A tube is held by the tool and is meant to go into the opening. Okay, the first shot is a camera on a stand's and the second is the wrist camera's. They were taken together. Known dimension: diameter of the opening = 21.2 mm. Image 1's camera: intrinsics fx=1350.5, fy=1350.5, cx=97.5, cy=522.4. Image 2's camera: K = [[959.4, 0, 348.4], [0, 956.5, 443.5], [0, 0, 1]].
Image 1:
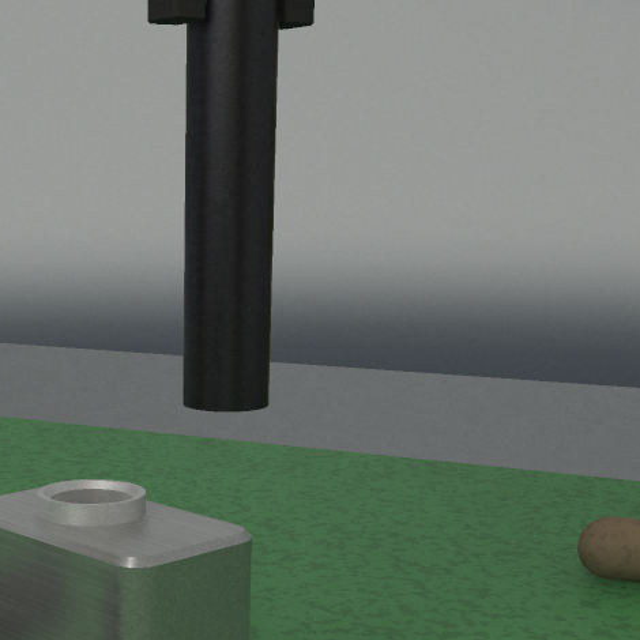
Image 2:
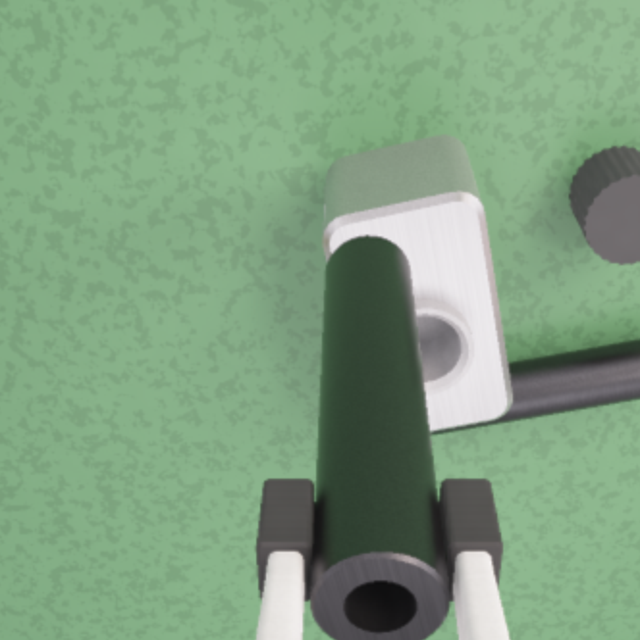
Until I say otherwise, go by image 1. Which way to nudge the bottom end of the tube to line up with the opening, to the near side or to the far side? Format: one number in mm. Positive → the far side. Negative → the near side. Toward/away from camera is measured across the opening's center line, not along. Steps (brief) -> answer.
Image 1: tip at (225, 404), opening at (91, 491)
Image 2: tip at (368, 275), opening at (423, 353)
Let g be the gap along the axis, d the offset away from image 1's camera, and s the offset to the right in image 1
s ≈ 32.5 mm
In image 1 it looks 20.1 mm out along the axis: 0.97 g + 0.24 d - 0.01 s = 20.1
In image 2 it looks -10.5 mm across the axis (right is positive): -0.63 d - 0.78 s = -10.5
Solving: g = 26.9 mm, d = -23.6 mm
=> 23.6
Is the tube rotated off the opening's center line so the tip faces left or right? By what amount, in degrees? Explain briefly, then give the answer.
Tip at (225, 404)
50 mm back along its center line: (229, 181)
If it were straight, that would be at (229, 181)
The difference has a component of 0.0 px right
At about 4.51 px/mm, that's 0.0 / 4.51 = 0.0 mm
Its rear end leans asin(0.0 / 50) = 0° that way
=> 0°
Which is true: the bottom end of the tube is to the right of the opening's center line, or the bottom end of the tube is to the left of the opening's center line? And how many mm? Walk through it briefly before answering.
Tip at (225, 404), opening at (91, 491)
Gap along the axis ≈ 26.9 mm
Pushed straight in, it lands at (223, 516)
Its miss has a component of 132.1 px right
Scale that way ≈ 4.07 px/mm
Offset = 132.1 / 4.07 = 32.5 mm
=> right, 32.5 mm
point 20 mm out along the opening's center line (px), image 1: (90, 414)
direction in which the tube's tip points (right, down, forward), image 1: [0.01, 0.97, 0.26]
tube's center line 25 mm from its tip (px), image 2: (370, 328)
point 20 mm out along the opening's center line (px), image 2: (428, 392)
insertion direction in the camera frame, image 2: [0.00, -0.59, 0.81]
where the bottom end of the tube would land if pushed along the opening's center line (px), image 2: (366, 228)
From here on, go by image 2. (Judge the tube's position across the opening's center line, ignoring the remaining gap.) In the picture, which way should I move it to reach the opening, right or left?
right
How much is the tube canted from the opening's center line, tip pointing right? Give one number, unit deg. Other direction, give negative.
0
